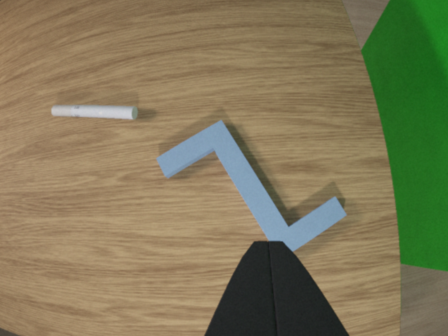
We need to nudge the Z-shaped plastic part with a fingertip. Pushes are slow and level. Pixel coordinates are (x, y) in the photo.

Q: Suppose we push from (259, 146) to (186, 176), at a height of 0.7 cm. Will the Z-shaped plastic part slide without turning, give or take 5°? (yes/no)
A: no
